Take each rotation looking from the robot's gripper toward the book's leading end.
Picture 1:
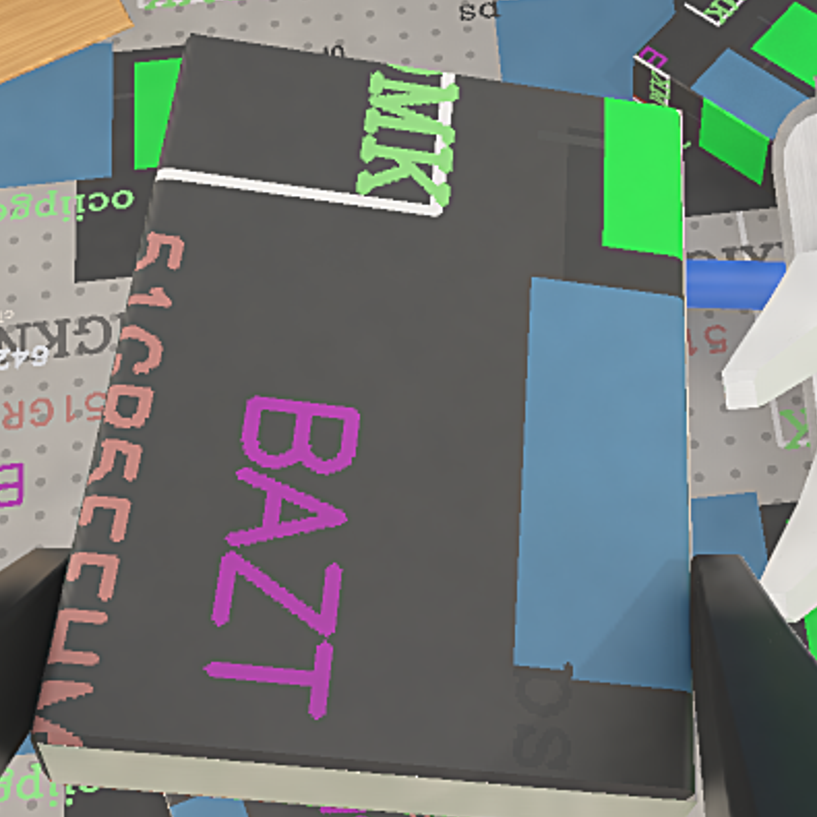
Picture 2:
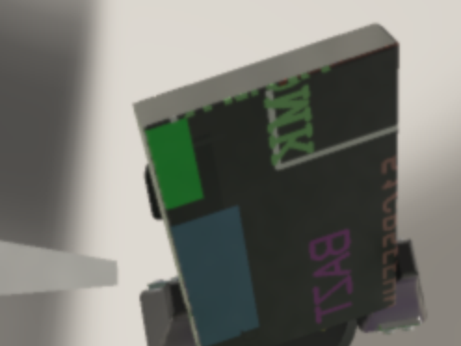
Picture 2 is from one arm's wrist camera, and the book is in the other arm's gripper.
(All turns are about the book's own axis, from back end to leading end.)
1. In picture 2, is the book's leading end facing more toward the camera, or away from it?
Toward
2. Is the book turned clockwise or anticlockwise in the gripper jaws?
Clockwise
